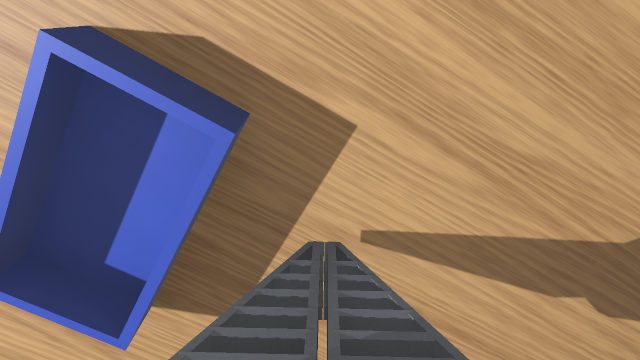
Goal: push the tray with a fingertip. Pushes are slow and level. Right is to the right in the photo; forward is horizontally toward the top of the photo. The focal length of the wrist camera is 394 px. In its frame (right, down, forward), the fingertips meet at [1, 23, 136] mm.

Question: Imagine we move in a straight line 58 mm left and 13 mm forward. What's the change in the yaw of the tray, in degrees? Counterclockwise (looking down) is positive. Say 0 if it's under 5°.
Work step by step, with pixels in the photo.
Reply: The push goes from [324, 247] to [151, 211].
In the photo, it goes mostly left.
The center of mass is at [113, 197]. Projected to the push's height, it's at [108, 203].
The push's line passes through the center of mass.
Pushing left, through the center of mass, slides it with almost no turn.
Answer: 0

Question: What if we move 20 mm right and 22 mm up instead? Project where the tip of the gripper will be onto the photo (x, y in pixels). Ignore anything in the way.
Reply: [391, 291]

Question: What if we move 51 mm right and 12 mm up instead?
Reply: [485, 270]
